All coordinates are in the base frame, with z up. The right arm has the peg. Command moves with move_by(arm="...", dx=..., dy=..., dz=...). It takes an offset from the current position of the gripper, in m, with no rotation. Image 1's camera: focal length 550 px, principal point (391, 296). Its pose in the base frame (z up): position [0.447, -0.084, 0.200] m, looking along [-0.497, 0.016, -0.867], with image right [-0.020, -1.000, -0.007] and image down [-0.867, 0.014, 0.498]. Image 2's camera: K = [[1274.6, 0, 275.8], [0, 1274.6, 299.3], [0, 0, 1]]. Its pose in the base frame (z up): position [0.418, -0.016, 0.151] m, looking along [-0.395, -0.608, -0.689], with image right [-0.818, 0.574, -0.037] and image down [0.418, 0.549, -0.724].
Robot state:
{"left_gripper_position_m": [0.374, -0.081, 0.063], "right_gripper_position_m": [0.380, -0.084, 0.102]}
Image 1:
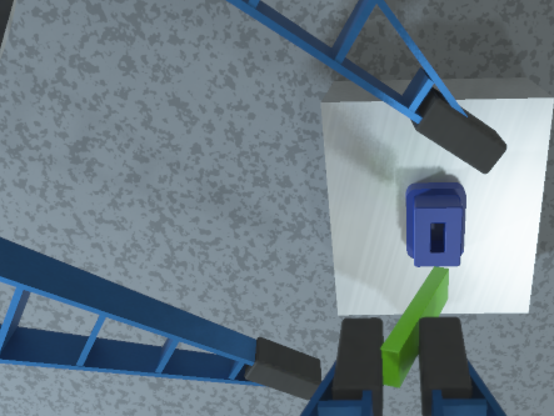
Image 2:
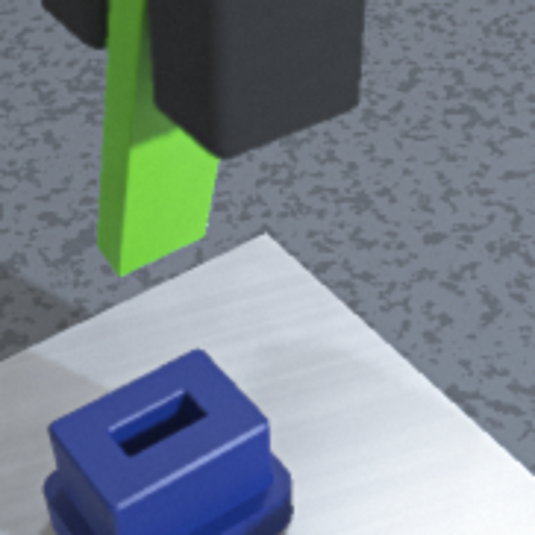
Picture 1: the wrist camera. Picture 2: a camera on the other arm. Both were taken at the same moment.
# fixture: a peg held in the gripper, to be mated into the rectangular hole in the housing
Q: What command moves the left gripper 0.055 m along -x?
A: move_by(arm="left", dx=-0.055, dy=0.000, dz=0.000)
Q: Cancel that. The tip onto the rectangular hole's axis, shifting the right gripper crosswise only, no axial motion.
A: move_by(arm="right", dx=0.002, dy=-0.001, dz=0.000)
